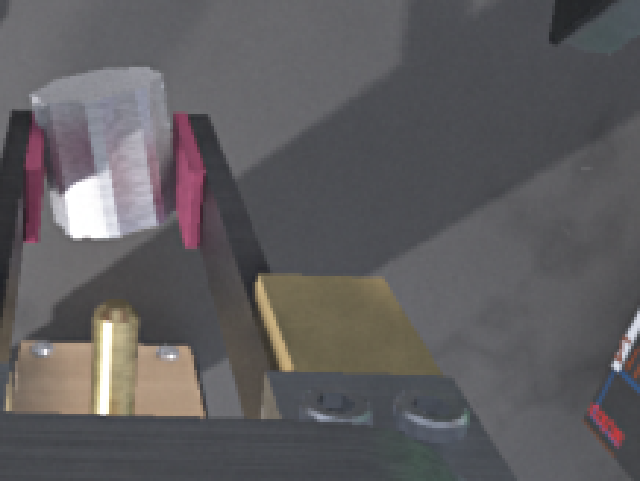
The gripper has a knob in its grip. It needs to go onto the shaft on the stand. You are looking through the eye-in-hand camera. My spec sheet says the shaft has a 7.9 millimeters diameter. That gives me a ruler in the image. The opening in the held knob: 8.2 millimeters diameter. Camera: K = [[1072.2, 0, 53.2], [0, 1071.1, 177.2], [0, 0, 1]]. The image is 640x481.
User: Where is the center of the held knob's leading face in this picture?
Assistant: [118, 214]
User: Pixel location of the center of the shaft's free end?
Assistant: [116, 303]
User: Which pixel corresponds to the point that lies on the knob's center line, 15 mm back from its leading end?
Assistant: [104, 131]
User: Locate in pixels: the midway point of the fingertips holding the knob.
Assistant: [108, 144]
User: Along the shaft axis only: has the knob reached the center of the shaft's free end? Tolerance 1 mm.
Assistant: no
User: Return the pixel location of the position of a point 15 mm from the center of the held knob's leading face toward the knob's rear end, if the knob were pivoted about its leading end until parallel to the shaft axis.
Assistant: [122, 130]
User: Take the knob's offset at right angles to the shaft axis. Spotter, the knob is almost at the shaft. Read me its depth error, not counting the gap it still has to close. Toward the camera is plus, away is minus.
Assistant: -7.2 mm
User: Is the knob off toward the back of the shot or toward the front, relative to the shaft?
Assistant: Toward the back
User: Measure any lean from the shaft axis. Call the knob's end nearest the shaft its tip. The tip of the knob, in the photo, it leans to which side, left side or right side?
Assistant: right
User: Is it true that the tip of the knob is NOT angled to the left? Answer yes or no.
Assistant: yes
